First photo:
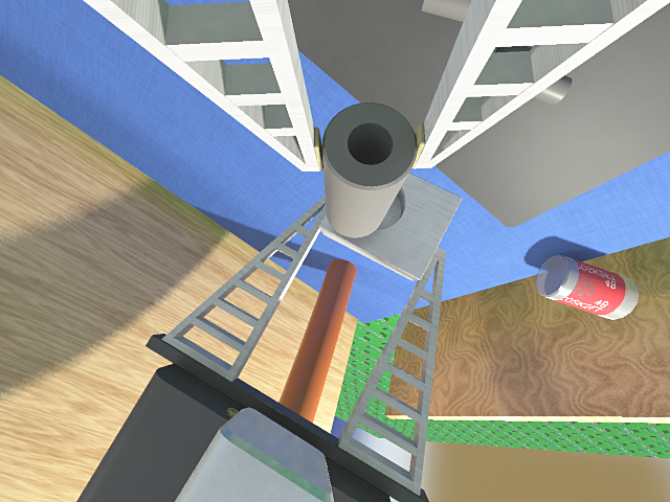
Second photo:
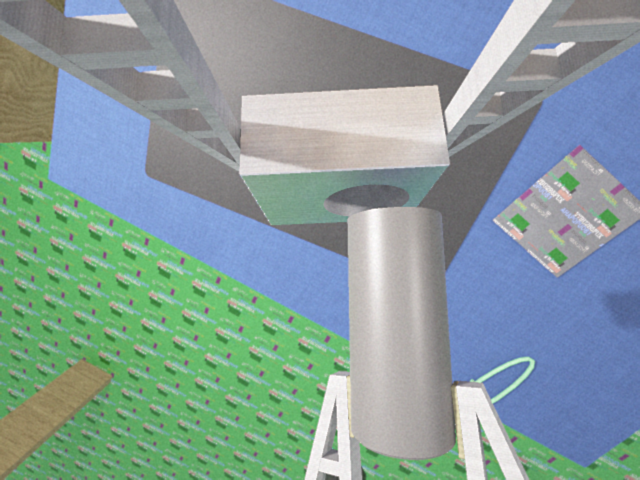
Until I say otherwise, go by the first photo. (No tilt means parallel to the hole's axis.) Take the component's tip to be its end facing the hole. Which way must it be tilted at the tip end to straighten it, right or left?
right

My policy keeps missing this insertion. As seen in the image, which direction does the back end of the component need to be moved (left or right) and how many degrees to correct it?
Left, 5 degrees

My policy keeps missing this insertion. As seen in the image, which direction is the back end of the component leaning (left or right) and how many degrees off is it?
Right, 5 degrees

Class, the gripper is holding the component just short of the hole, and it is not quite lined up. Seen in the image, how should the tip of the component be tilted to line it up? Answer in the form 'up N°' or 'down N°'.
up 4°

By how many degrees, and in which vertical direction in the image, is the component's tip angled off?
4° down

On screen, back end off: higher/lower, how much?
Higher, 4°

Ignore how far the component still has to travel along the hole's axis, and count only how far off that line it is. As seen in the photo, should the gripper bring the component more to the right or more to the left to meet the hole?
It should bring it more to the right.

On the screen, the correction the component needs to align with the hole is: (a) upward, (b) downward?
(a) upward
